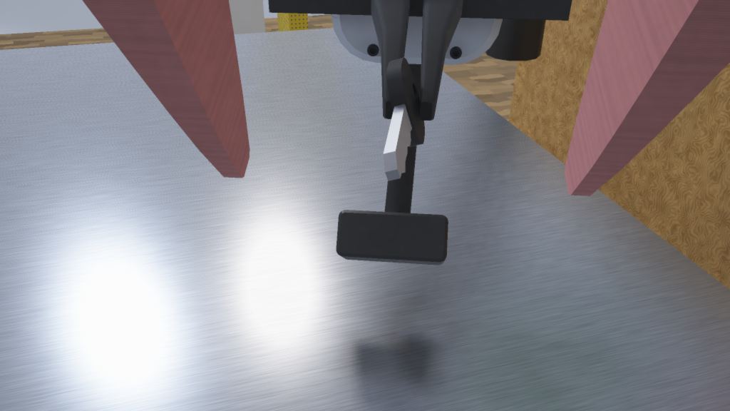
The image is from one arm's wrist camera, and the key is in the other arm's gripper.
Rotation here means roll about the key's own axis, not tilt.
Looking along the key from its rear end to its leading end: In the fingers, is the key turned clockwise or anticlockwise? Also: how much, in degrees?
Clockwise, 18°
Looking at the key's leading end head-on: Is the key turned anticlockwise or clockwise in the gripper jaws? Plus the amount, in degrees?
Anticlockwise, 18°
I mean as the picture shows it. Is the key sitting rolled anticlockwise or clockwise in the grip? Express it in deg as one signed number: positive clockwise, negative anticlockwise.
-18
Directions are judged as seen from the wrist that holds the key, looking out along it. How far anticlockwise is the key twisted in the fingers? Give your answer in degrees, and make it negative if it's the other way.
-18
